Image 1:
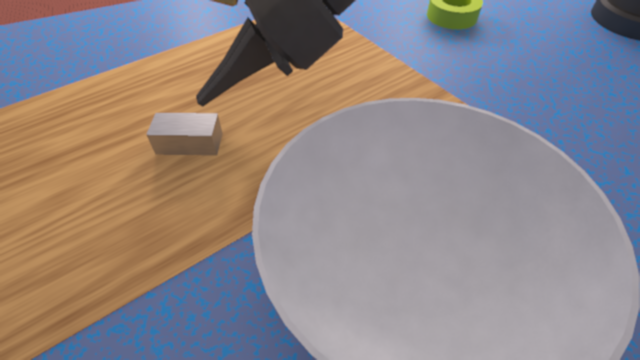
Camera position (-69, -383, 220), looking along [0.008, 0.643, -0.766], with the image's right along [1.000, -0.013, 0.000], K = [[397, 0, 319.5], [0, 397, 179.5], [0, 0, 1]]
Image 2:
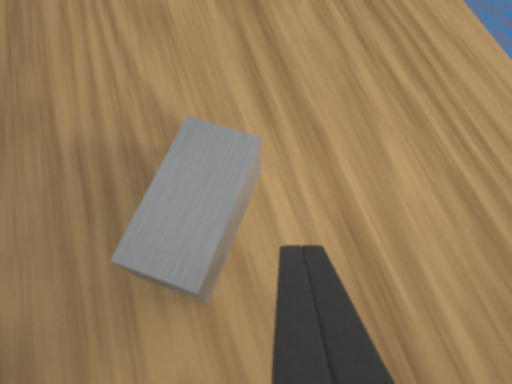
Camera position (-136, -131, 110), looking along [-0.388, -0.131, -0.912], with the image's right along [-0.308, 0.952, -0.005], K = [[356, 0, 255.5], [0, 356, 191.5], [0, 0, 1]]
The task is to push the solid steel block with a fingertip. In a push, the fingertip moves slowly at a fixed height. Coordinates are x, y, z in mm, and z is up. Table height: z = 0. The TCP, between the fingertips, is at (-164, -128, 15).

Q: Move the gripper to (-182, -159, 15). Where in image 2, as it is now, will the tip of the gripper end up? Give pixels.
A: (216, 163)

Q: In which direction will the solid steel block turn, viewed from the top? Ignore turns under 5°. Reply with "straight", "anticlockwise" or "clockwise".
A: anticlockwise
